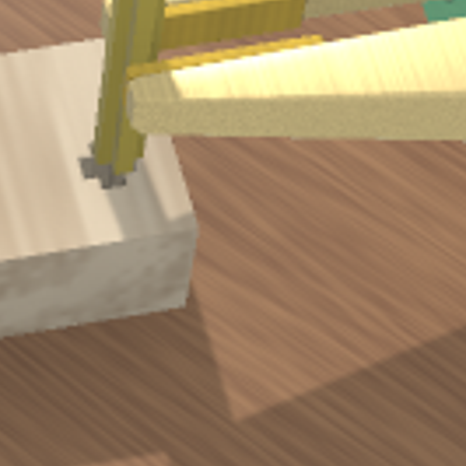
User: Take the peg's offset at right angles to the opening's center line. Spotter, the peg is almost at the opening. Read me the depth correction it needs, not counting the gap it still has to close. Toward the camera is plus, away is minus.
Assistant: +1.4 mm

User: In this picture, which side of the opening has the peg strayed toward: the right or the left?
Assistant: It has strayed toward the right.
